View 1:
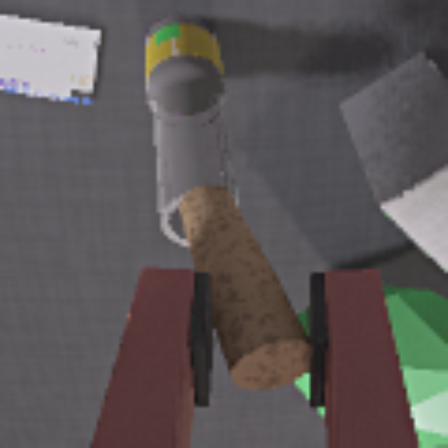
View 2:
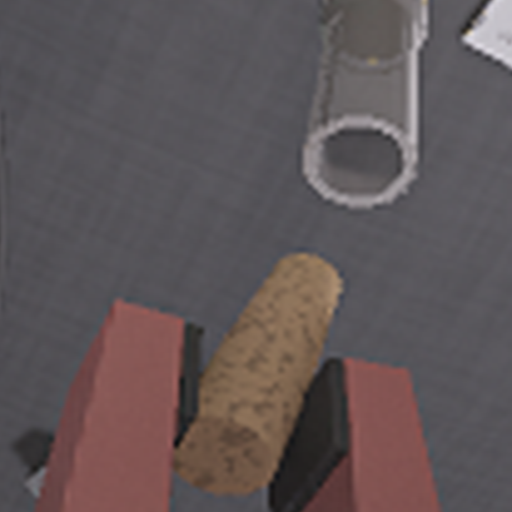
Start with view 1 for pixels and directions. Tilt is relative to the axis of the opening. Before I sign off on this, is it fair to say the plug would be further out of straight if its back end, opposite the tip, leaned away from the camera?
Yes
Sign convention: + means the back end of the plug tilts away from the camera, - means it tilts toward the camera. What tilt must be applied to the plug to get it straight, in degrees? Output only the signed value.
-2
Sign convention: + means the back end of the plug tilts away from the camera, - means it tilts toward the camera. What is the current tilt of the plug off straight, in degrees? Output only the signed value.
+2
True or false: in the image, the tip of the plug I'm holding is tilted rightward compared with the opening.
False
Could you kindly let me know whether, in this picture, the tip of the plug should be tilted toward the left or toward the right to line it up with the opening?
The tip should be tilted toward the right.
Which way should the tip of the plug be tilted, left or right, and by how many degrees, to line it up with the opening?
Right, 9 degrees
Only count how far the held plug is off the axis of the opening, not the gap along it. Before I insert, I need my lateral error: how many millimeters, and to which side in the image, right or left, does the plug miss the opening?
1 mm, right
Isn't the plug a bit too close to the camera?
Yes
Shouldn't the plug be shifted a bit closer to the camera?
No
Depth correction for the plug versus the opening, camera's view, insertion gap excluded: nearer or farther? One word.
farther
